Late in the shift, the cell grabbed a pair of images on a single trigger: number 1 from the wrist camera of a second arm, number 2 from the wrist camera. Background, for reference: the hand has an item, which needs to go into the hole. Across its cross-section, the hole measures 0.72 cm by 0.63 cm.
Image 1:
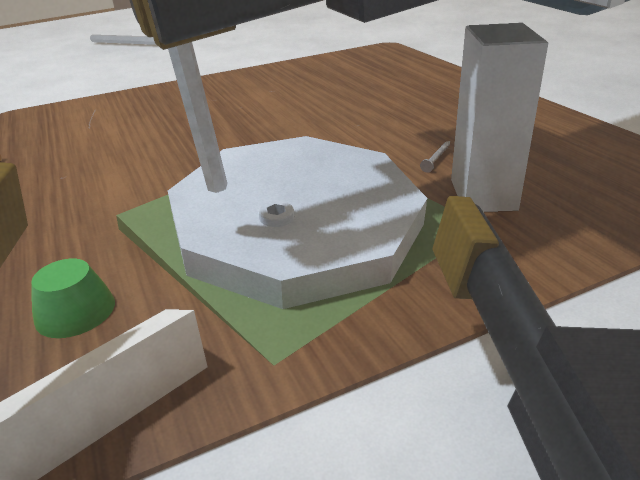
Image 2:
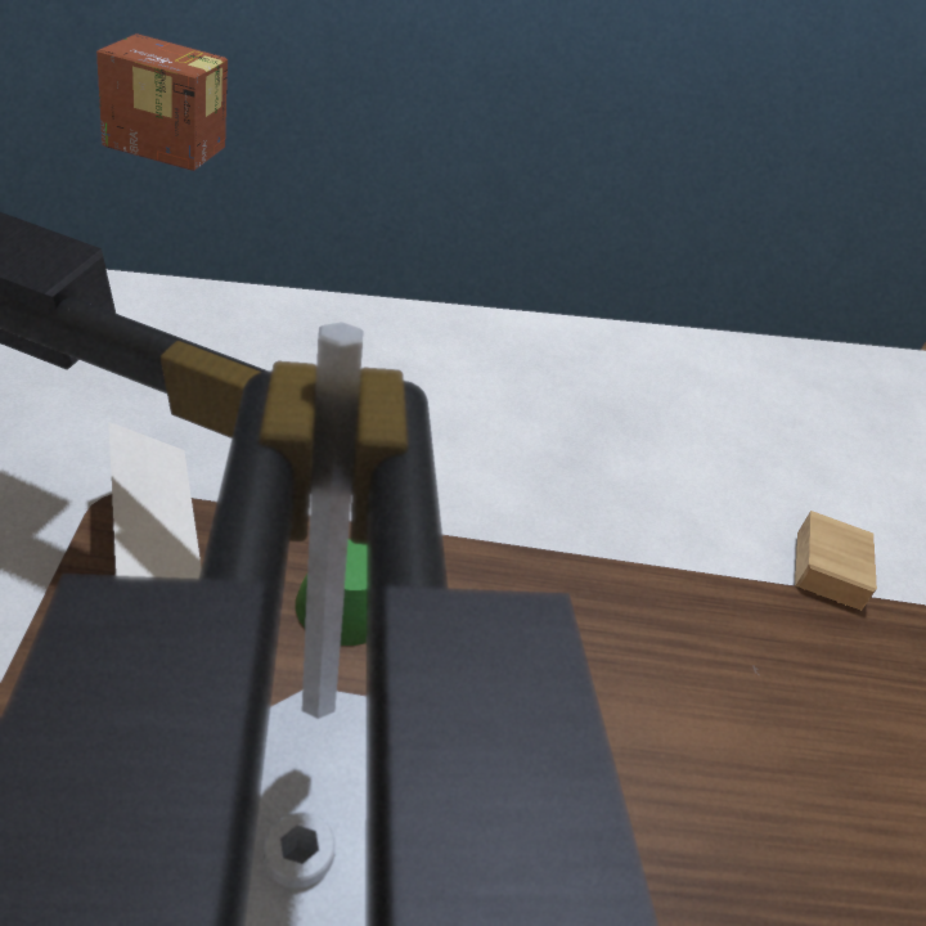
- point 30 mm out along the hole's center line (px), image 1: [271, 130]
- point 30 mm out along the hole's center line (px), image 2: [300, 749]
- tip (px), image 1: [218, 187]
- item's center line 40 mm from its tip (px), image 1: [185, 67]
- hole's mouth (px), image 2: [299, 844]
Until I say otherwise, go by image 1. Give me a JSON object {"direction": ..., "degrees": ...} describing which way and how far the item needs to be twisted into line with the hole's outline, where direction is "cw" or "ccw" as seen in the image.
{"direction": "ccw", "degrees": 12}
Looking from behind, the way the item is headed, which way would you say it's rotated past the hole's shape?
Clockwise.
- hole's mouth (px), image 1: [276, 209]
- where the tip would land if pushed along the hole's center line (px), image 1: [222, 222]
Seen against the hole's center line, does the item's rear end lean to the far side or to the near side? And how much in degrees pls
near side, 1°
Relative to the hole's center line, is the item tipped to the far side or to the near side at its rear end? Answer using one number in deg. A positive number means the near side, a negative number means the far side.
1
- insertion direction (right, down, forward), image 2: [-0.12, 0.76, 0.64]
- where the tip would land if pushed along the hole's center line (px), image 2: [317, 746]
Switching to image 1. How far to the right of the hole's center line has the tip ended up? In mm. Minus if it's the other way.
-18.5
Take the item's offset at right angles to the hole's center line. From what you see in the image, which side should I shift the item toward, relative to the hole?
The right
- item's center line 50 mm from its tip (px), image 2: [332, 481]
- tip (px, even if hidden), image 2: [318, 705]
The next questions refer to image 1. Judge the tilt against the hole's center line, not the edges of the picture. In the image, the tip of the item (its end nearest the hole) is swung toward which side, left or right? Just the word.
right
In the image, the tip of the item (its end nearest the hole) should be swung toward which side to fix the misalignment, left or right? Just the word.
left
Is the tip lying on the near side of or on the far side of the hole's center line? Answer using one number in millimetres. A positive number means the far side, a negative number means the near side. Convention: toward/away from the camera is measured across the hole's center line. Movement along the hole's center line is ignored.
-4.9
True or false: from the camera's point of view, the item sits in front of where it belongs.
True
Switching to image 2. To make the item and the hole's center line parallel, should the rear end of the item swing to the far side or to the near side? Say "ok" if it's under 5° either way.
near side
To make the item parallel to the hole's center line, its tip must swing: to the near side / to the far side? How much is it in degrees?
far side, 6°
